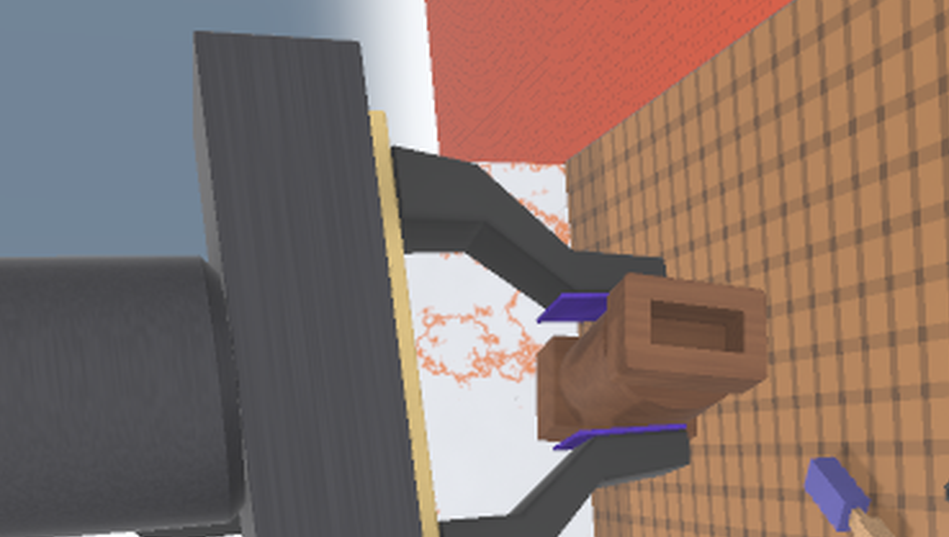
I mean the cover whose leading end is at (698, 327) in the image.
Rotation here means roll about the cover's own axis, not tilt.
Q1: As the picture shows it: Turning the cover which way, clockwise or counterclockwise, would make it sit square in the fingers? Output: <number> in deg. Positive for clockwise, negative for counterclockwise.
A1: -8
